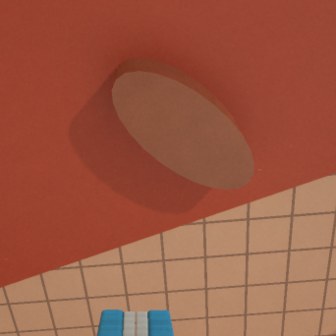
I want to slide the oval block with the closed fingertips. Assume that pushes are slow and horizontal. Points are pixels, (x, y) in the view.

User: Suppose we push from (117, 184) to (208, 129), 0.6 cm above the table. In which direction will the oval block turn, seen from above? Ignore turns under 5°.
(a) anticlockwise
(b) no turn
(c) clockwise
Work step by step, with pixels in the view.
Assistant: In the view, it goes mostly right.
The center of mass is at (183, 124). Projected to the push's height, it's at (182, 118).
The push's line passes below the center of mass.
Pushing right, below the center of mass, turns it counterclockwise.
Answer: a
